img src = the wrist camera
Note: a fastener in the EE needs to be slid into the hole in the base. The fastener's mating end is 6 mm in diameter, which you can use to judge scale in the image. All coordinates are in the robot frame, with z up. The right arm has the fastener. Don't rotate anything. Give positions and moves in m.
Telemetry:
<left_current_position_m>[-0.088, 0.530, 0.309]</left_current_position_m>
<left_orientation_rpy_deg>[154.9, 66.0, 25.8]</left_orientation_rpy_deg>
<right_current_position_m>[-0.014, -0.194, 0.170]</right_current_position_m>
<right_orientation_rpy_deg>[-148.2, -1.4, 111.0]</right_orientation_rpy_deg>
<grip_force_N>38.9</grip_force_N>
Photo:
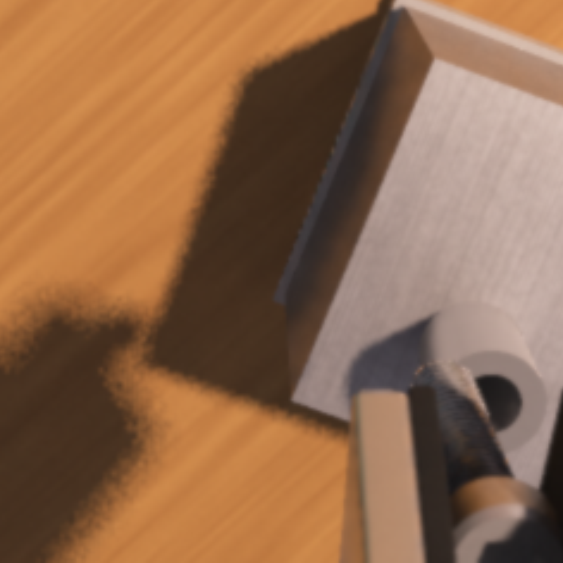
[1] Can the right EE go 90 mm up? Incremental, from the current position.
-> [0.000, 0.000, 0.090]
